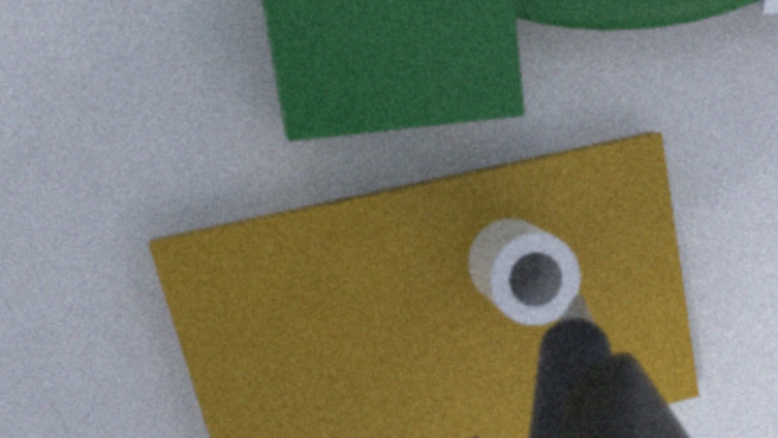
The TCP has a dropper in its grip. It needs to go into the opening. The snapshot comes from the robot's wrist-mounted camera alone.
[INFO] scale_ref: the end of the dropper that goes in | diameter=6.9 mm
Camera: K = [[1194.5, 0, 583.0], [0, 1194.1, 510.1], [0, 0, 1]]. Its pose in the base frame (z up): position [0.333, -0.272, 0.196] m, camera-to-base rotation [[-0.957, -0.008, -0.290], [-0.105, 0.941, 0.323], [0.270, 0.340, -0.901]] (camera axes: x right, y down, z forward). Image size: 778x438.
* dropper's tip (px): [578, 298]
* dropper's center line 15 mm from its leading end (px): [575, 346]
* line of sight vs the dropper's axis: 22°
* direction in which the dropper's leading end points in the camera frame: [0.02, -0.53, 0.84]
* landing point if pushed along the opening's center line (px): [539, 272]
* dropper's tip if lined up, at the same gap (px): [574, 307]
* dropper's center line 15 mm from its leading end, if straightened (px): [611, 321]
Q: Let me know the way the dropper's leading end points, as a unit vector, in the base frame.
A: [-0.26, -0.23, -0.94]
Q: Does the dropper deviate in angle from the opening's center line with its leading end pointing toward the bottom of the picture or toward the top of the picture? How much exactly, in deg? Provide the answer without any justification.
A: up, 12°
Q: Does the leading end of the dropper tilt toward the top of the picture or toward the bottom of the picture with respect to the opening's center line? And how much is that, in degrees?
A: up, 12°
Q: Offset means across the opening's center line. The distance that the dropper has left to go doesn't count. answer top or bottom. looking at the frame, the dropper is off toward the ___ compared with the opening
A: top
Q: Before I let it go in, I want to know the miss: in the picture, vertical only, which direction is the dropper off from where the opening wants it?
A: Up
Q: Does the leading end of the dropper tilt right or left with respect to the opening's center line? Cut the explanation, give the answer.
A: right
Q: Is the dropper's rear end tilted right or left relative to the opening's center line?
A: left
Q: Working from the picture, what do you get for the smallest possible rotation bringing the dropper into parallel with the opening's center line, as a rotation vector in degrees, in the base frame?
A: [14, -15, 0]
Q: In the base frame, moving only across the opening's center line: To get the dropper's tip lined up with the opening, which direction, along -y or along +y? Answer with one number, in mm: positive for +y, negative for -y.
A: +1.1
